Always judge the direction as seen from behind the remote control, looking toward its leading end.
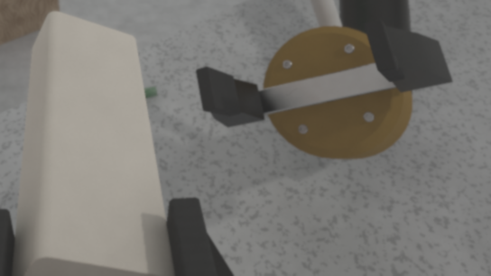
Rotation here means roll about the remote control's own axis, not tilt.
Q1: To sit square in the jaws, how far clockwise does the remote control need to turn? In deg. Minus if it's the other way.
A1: -24
